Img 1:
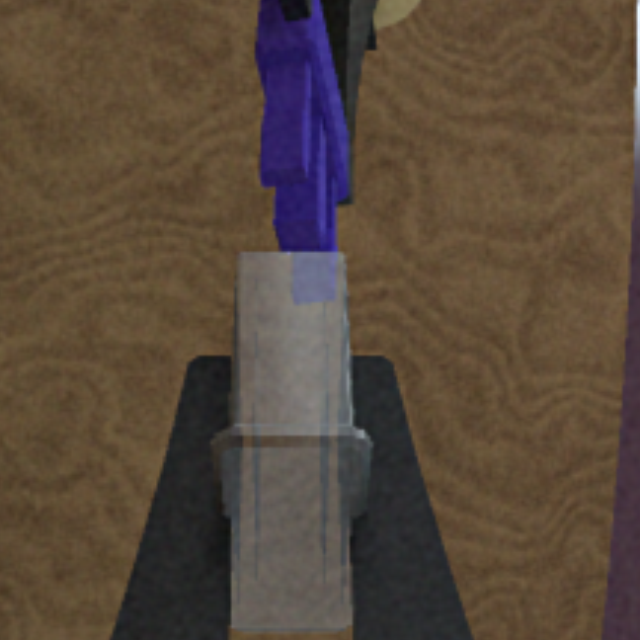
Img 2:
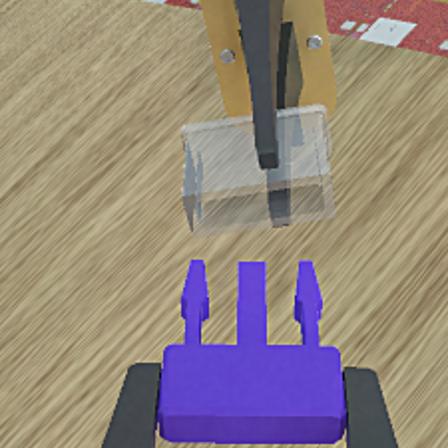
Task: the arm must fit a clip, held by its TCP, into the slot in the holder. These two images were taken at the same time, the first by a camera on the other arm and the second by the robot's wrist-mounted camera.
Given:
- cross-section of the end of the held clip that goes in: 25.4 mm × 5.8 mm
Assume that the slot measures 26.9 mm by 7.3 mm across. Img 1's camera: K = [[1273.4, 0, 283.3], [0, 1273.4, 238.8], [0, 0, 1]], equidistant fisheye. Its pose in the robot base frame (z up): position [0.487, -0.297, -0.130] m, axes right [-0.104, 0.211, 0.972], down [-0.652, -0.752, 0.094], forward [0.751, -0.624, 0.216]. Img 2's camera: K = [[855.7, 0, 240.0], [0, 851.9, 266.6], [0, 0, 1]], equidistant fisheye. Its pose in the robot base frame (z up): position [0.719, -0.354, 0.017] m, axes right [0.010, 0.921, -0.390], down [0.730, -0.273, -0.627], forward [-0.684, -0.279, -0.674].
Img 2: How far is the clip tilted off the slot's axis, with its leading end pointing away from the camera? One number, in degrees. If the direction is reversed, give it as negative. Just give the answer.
+2

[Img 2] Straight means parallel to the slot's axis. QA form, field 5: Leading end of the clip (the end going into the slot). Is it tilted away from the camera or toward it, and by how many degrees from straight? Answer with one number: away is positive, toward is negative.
2°

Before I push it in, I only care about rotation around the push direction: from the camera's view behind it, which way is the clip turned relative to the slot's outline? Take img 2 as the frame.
Clockwise

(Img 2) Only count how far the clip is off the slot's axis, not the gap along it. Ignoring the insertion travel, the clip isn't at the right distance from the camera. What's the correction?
Move it farther from the camera.

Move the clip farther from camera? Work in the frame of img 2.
Yes

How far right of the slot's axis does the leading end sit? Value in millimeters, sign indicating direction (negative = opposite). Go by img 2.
-2.1

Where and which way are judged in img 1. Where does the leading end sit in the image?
(299, 238)

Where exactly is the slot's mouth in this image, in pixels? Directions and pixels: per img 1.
(290, 353)

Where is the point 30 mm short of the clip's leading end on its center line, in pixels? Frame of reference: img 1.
(304, 102)

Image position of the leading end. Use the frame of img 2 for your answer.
(251, 271)

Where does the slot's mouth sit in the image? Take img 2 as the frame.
(260, 206)

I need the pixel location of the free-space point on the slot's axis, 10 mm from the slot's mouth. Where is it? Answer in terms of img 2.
(261, 236)

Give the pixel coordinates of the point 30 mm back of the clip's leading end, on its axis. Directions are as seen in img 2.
(251, 387)

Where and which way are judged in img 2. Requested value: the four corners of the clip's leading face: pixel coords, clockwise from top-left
(190, 259), (312, 260), (310, 284), (191, 282)

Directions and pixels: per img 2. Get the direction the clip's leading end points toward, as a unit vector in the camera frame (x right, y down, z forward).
[0.01, -0.63, 0.78]

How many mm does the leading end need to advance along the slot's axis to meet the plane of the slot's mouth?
21.7 mm

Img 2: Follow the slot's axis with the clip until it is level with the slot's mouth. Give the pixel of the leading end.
(249, 203)

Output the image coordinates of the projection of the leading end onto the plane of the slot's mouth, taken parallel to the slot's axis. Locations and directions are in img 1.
(300, 364)

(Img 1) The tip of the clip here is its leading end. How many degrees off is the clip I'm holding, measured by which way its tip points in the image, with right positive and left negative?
-2°

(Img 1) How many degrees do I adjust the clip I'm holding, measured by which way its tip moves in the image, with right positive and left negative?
2°
